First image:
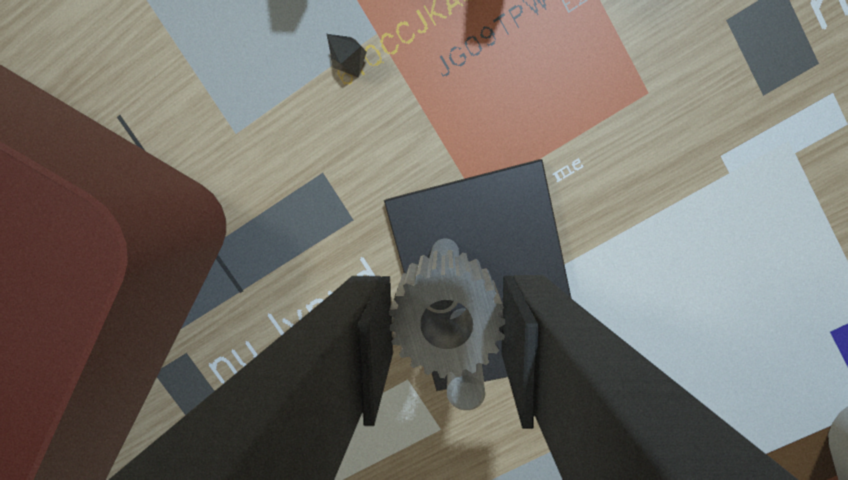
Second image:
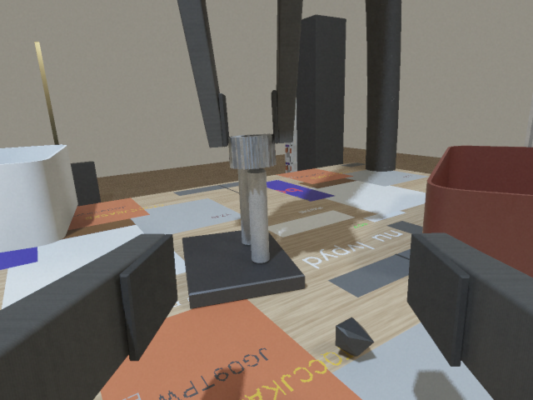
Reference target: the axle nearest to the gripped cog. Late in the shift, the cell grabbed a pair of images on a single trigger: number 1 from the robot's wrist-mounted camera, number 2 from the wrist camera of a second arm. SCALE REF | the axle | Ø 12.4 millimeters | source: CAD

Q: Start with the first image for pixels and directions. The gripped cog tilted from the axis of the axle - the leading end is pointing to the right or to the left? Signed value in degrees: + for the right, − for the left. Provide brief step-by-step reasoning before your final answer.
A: Leading end at (446, 298)
10 mm back along its center line: (446, 311)
If it were straight, that would be at (445, 310)
The difference has a component of 1.0 px to the right
At about 3.63 px/mm, that's 1.0 / 3.63 = 0.3 mm
Its back end leans asin(0.3 / 10) = 2° that way, so its leading end points to the left
Answer: -2
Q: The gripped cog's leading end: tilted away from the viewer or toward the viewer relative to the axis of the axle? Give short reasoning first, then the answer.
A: If it were straight, the gripped cog would be seen about 19° from end-on
It's seen about 20° from end-on
Its back end leans 20 - 19 = 1° away from the viewer, so its leading end points toward the viewer
Answer: Toward
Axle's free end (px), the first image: (439, 295)
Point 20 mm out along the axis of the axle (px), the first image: (436, 320)
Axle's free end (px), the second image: (256, 169)
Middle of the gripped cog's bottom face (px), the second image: (253, 165)
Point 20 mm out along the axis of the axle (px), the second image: (255, 138)
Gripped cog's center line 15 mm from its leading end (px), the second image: (251, 142)
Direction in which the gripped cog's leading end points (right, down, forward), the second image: [0.06, 0.97, 0.24]
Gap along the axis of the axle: 2.4 mm
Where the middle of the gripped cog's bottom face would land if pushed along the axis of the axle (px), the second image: (253, 169)
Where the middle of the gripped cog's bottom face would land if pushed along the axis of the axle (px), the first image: (446, 295)
